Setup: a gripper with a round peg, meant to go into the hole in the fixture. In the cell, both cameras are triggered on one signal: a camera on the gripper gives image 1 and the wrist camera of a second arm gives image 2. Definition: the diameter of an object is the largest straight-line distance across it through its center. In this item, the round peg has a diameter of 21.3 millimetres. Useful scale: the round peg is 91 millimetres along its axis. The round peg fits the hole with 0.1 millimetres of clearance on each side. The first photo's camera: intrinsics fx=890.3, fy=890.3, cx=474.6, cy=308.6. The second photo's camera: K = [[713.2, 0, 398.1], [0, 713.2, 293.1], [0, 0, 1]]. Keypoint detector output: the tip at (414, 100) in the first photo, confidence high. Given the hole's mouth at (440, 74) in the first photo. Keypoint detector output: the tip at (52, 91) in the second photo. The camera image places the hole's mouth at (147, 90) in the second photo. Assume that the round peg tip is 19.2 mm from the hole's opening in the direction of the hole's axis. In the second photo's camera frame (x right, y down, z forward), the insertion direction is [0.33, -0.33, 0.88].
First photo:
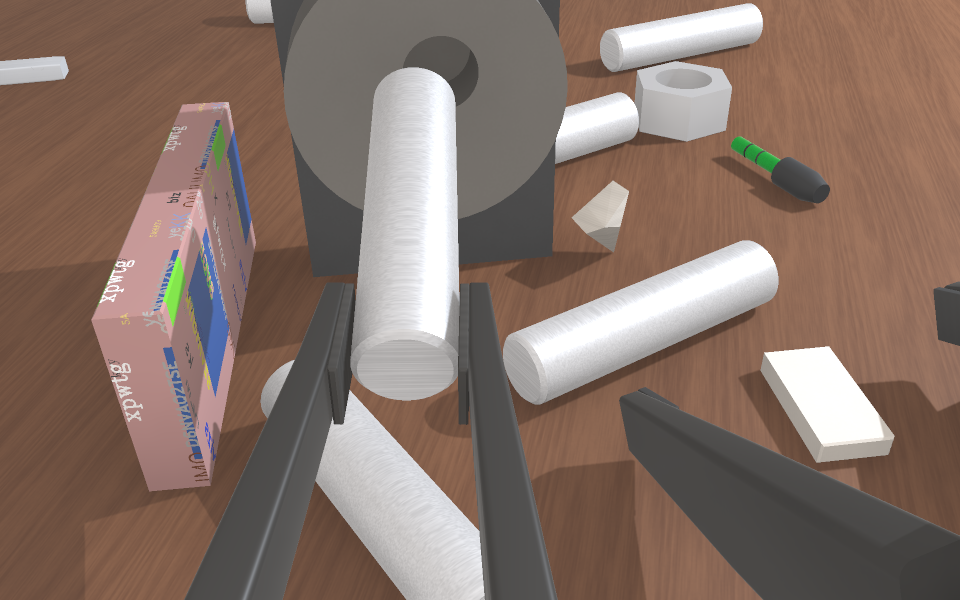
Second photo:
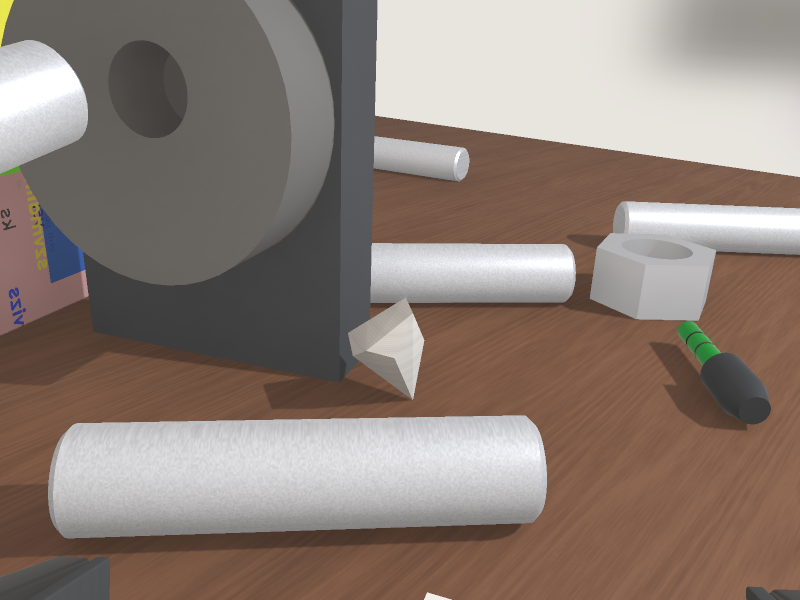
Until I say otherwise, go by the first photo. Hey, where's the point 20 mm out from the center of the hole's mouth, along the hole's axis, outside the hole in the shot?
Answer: (447, 101)
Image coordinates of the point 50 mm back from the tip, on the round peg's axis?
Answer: (410, 227)
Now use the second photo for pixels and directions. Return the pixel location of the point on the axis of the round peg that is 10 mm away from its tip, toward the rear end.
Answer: (12, 105)
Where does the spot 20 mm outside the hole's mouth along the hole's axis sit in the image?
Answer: (83, 97)
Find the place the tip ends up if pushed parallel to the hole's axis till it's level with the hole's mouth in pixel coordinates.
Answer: (116, 85)
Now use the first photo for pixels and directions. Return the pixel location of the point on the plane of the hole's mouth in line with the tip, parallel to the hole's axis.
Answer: (409, 74)
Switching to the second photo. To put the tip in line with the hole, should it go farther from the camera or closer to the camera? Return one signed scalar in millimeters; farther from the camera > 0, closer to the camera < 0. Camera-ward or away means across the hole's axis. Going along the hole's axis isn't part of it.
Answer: -8.4
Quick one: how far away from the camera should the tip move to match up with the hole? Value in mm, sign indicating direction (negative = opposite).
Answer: -8.4
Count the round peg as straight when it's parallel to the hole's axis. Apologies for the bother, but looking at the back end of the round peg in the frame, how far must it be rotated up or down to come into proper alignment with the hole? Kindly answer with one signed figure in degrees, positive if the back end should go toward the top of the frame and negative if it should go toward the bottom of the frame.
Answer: +10.7°
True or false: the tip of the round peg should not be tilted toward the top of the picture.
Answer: True
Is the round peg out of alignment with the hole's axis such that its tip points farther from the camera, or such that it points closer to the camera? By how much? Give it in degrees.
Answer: closer, 7.5°
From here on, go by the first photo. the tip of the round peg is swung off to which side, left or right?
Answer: right
